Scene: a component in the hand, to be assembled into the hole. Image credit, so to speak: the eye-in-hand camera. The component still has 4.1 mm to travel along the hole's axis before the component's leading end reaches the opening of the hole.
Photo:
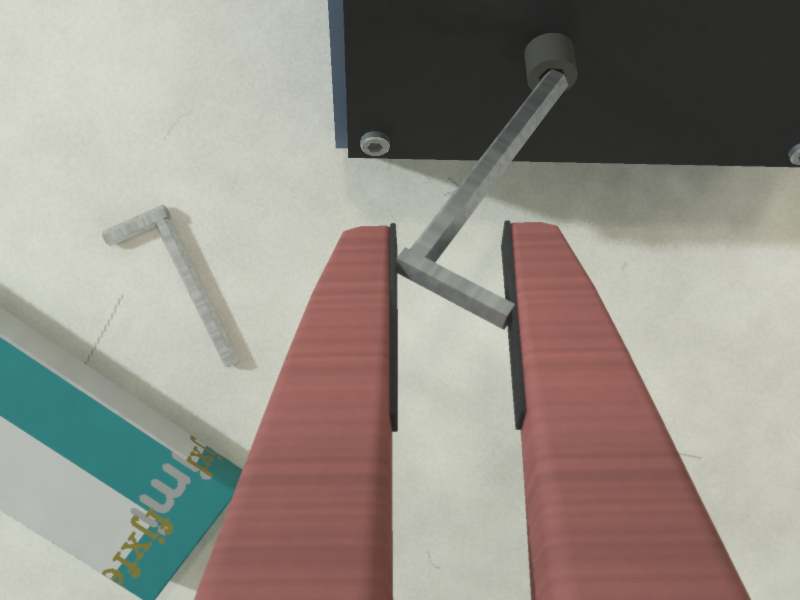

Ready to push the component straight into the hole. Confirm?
No. Tilt the component's back end 32° right and 11° away from the camera, pivoting on its tip. Twist it 4° clockwise, as seen from its back end. Shift the component 0.7 mm left and 3.8 mm away from the camera. Then push it straight in.
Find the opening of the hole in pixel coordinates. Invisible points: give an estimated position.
(552, 78)
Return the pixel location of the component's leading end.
(557, 79)
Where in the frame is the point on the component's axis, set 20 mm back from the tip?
(495, 159)
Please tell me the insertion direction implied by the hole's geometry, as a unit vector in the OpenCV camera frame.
[0.00, -0.88, 0.48]
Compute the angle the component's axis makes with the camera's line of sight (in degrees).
46°
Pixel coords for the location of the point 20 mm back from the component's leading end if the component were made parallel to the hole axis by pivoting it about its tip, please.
(570, 179)
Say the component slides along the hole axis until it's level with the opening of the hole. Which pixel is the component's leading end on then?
(554, 60)
